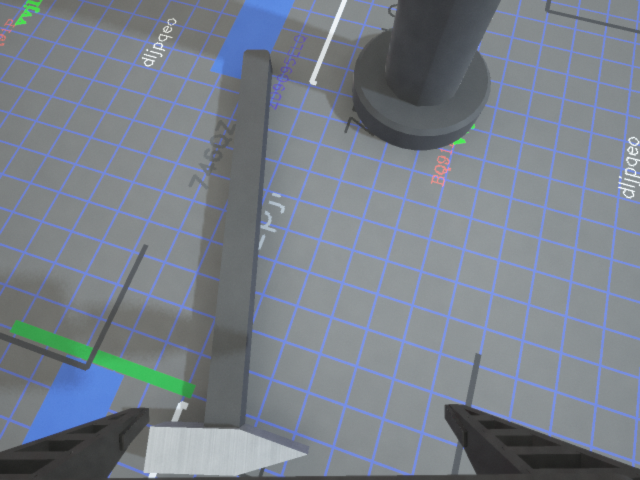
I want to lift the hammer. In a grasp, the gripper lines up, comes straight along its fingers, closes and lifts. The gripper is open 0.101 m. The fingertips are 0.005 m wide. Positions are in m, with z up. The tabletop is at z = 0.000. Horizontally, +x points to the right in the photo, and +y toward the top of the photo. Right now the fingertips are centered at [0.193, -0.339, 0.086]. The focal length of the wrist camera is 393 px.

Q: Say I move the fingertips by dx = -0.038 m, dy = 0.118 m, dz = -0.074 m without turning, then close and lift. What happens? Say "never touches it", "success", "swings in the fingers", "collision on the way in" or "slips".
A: swings in the fingers

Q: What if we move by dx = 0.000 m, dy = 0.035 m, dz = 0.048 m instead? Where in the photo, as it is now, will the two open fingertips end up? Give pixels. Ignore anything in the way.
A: [87, 288] and [486, 282]
